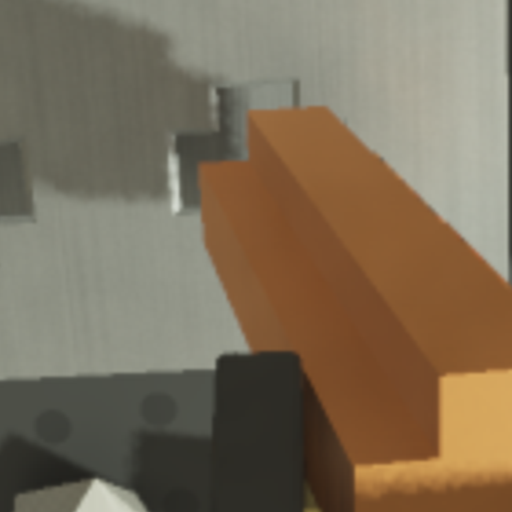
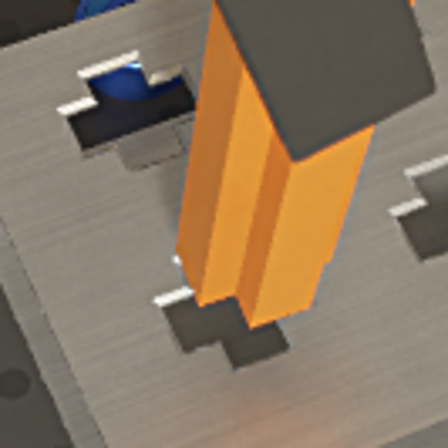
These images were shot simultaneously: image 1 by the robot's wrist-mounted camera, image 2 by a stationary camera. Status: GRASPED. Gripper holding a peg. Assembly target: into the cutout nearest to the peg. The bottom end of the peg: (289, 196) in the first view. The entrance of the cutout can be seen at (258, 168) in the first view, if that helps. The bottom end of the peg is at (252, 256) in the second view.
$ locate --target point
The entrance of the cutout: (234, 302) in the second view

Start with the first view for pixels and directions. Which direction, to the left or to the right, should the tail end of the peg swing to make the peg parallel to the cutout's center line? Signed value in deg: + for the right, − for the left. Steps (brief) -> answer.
Leading end at (289, 196)
50 mm back along its center line: (372, 317)
If it were straight, that would be at (289, 342)
The difference has a component of 81.7 px to the right
At about 10.07 px/mm, that's 81.7 / 10.07 = 8.1 mm
Its tail end leans asin(8.1 / 50) = 9° that way, so its leading end points to the left
Answer: -9
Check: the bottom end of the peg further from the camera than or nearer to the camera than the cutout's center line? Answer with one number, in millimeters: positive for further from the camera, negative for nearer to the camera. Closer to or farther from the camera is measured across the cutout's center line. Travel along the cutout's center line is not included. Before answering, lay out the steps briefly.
The first view: leading end at (289, 196), cutout at (258, 168)
The second view: leading end at (252, 256), cutout at (234, 302)
Let g be the gap along the axis, d the offset away from the first view's camera, and s the offset to the right in the first view
s ≈ 4.2 mm
In the first view it looks 3.3 mm out along the axis: 0.27 g + 0.96 d - 0.03 s = 3.3
In the second view it looks 7.4 mm out along the axis: 0.52 g - 0.26 d - 0.81 s = 7.4
Solving: g = 19.8 mm, d = -2.0 mm
Answer: -2.0
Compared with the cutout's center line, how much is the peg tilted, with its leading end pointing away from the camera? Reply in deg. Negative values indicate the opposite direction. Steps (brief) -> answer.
Leading end at (289, 196)
50 mm back along its center line: (372, 317)
If it were straight, that would be at (289, 342)
The difference has a component of 24.4 px nearer to the camera
At about 9.39 px/mm, that's 24.4 / 9.39 = 2.6 mm
Its tail end leans asin(2.6 / 50) = 3° that way, so its leading end points further from the camera
Answer: 3
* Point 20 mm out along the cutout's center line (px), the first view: (256, 211)
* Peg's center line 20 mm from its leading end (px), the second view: (266, 200)
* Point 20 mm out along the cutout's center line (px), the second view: (233, 237)
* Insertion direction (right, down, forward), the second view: [0.00, 0.54, 0.84]
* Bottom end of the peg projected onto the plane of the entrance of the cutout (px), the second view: (253, 319)
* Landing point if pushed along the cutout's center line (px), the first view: (289, 155)
